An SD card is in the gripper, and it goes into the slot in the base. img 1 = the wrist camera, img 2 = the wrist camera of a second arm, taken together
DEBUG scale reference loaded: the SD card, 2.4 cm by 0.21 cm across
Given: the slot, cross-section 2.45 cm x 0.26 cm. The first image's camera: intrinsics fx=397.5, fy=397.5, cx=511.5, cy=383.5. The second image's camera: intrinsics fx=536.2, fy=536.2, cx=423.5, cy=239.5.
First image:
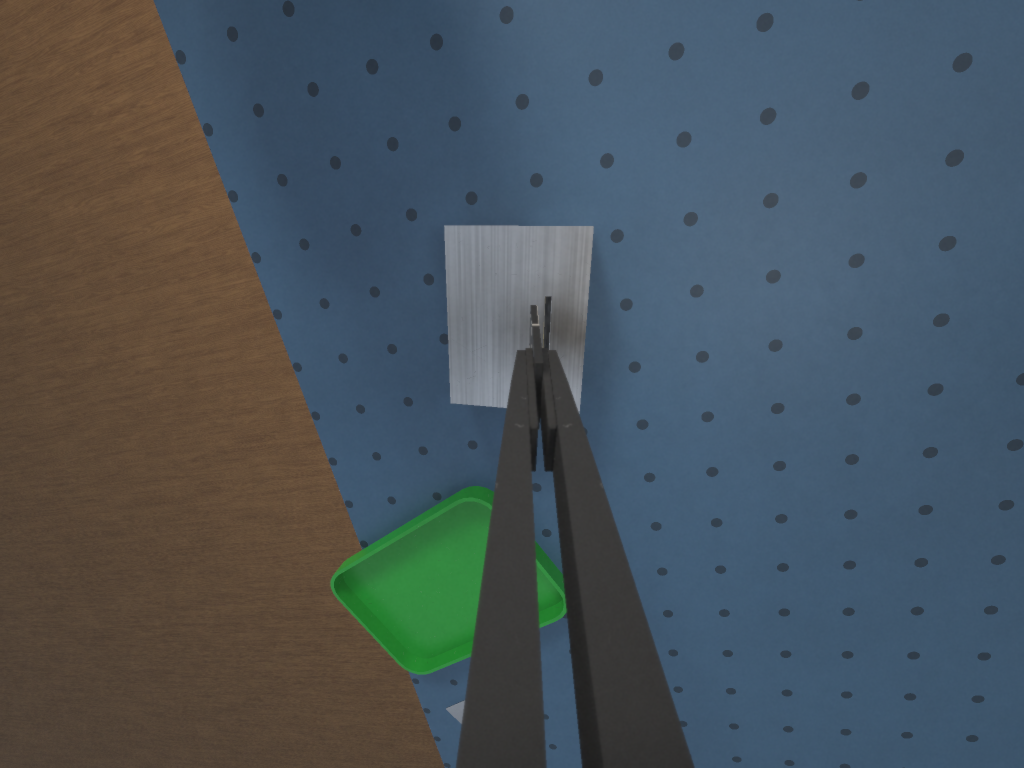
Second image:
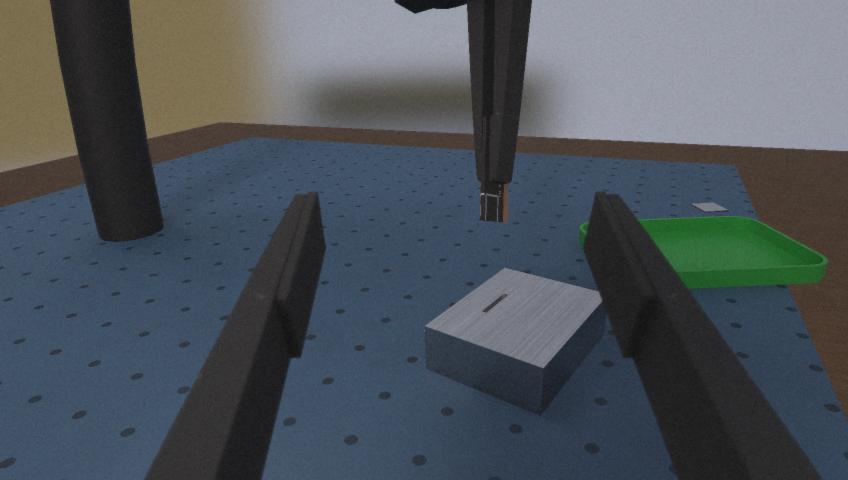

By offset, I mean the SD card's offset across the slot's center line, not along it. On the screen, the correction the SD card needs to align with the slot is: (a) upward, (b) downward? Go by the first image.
(b) downward

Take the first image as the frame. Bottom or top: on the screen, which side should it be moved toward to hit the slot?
bottom

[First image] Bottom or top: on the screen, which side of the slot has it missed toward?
top

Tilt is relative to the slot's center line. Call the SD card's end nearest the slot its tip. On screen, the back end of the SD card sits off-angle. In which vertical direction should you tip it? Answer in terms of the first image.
Up

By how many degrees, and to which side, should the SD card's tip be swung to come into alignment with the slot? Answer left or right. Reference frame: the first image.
10 degrees, right

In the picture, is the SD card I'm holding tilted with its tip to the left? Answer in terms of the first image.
Yes

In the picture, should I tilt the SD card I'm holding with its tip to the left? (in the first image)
No
